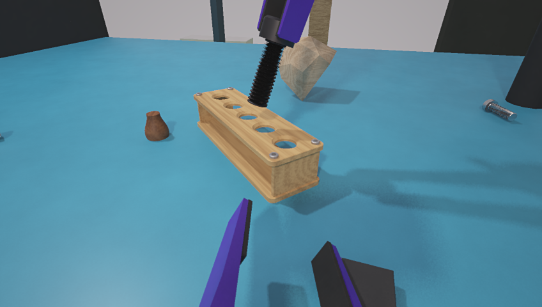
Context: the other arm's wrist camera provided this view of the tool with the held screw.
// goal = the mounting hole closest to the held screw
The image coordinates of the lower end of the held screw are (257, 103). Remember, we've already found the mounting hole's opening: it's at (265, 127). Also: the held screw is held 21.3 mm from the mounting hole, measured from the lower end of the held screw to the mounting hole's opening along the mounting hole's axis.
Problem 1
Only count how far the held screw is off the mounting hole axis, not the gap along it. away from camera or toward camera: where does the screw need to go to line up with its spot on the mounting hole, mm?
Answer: away from camera, 4.7 mm
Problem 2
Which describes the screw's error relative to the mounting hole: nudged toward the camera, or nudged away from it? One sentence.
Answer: It's nudged toward the camera.
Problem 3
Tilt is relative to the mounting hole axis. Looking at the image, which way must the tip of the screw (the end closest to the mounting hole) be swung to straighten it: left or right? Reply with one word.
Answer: right
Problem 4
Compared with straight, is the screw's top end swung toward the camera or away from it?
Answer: The top end is swung away from the camera.
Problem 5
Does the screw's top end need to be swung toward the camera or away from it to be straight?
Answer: The top end needs to be swung toward the camera.
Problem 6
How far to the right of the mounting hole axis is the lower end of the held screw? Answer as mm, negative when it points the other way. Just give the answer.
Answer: -6.0
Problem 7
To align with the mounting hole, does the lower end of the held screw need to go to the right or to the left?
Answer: Right
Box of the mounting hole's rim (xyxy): [254, 122, 275, 131]
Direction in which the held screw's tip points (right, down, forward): [-0.31, 0.88, 0.37]
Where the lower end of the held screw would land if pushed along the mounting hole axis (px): (257, 129)
